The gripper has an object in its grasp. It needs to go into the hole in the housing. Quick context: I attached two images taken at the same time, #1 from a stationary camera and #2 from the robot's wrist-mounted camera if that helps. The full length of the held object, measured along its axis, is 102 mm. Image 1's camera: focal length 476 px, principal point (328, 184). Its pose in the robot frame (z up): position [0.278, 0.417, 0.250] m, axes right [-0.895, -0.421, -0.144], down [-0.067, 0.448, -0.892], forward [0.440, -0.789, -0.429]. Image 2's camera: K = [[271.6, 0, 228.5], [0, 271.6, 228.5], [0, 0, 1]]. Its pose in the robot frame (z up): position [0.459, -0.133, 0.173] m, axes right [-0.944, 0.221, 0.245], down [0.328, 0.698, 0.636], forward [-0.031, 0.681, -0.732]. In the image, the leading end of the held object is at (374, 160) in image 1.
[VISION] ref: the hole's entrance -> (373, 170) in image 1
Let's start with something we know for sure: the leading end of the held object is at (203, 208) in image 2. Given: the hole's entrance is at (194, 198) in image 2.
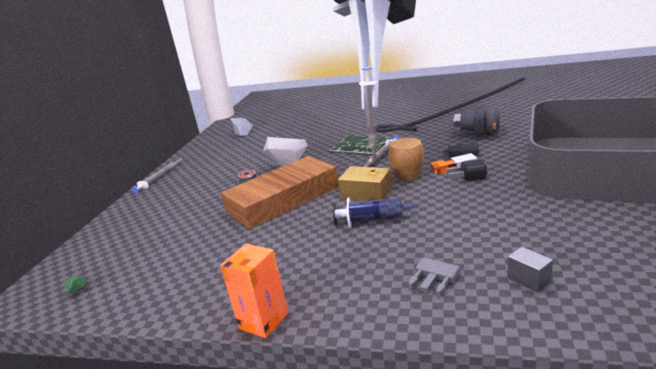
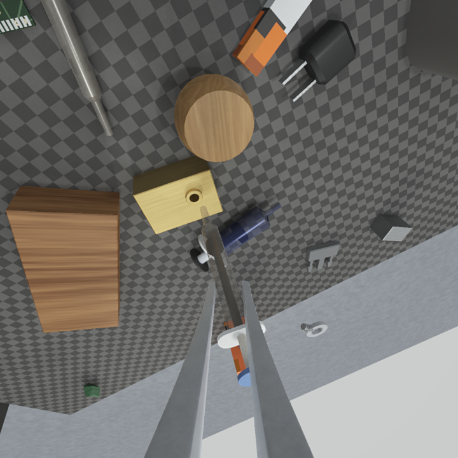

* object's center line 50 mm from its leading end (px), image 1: (370, 117)
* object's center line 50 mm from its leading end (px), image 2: (220, 265)
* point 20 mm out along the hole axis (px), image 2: (199, 216)
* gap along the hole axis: 12.9 mm
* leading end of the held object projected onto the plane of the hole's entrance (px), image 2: (199, 196)
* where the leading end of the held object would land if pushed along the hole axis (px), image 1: (375, 171)
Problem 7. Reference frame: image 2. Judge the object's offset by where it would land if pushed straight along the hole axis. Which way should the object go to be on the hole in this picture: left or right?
left
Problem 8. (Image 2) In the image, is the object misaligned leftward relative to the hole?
No
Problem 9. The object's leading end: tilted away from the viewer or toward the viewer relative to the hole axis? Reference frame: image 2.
away
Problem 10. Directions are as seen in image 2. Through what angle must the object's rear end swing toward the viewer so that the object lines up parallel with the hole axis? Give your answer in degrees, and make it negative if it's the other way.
-3.0
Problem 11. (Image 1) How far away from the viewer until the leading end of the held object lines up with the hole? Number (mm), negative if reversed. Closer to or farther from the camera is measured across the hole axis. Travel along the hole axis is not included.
1.8
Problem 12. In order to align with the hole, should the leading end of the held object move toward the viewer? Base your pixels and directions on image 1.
no
